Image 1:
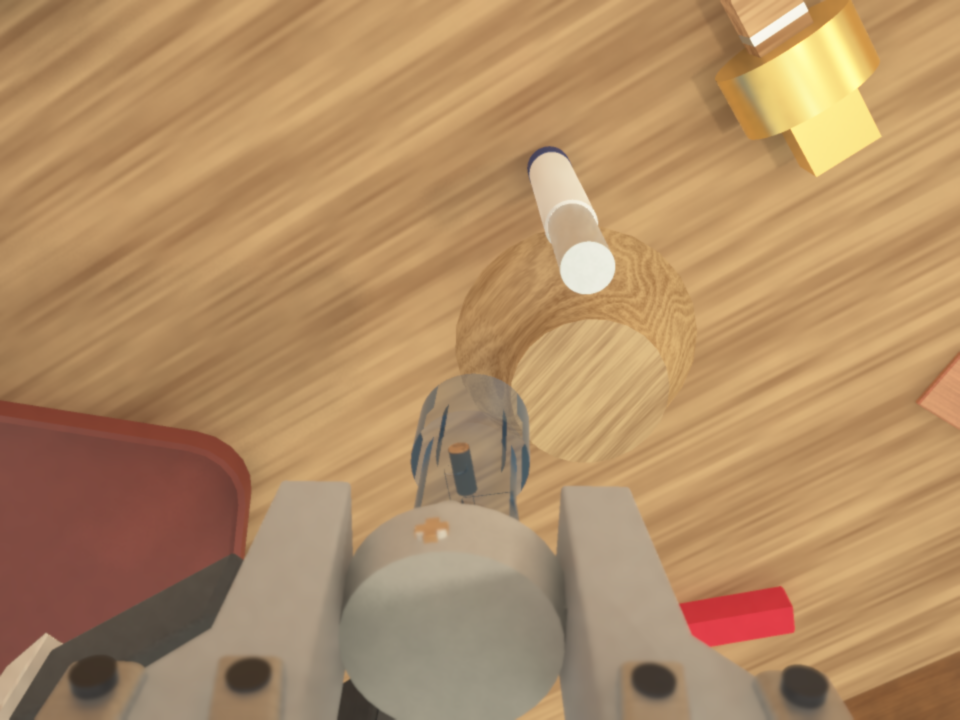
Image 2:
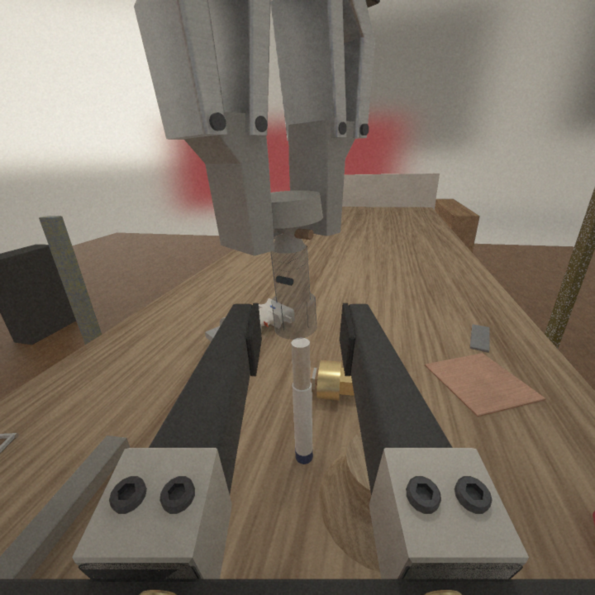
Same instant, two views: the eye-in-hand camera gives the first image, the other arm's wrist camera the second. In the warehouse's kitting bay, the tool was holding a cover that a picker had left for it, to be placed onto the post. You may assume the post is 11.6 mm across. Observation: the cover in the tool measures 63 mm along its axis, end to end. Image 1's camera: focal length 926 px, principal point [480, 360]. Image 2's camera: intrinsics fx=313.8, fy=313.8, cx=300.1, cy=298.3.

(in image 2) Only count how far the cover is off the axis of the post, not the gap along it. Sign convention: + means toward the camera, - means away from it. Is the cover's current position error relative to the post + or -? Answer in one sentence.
The error is +.
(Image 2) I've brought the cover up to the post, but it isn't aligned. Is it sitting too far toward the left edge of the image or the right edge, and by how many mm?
The left edge, 2 mm
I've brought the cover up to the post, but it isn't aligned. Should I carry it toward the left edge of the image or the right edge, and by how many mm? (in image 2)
The right edge, 2 mm
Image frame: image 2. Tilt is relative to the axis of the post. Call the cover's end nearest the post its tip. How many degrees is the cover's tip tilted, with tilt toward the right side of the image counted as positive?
2°
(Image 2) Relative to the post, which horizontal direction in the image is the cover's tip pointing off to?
Right
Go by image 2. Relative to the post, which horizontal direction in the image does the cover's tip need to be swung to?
Left
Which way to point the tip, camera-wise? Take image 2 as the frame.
Toward the camera.
